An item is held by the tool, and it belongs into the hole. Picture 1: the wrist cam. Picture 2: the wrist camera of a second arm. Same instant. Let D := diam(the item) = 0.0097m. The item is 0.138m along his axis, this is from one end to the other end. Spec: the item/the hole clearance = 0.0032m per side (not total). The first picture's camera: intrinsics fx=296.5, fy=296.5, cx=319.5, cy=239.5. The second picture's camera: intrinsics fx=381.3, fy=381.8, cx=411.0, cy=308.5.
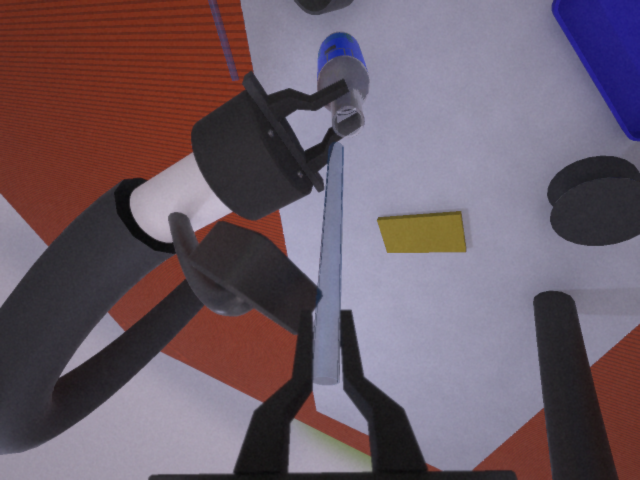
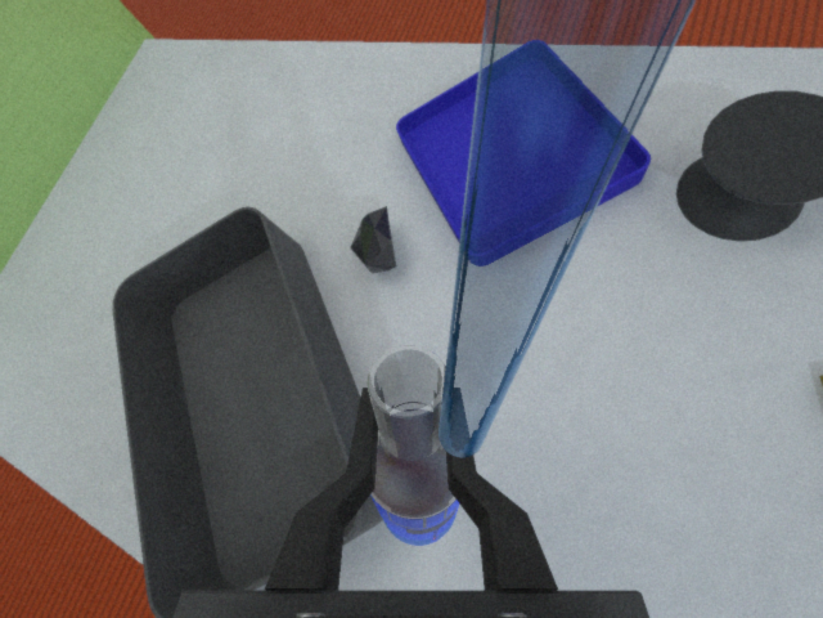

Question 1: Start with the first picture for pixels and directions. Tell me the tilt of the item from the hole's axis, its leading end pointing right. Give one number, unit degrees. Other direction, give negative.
+4

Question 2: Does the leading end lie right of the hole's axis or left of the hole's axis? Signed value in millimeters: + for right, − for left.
-8.7

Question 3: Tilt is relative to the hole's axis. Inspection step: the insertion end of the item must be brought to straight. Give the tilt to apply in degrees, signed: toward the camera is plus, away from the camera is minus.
-2°

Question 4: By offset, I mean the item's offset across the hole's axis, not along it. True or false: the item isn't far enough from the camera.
False
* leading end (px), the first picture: x=336, y=148
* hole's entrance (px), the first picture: x=348, y=122
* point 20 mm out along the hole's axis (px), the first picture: x=350, y=139
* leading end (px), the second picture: x=461, y=433
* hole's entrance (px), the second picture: x=408, y=378
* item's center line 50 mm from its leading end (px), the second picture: x=500, y=295
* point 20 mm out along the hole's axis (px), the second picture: x=403, y=330
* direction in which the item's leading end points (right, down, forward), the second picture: [0.03, 0.56, 0.83]
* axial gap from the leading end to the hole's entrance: 0.5 mm
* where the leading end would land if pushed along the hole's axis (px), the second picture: x=460, y=434
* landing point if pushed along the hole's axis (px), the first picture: x=336, y=148
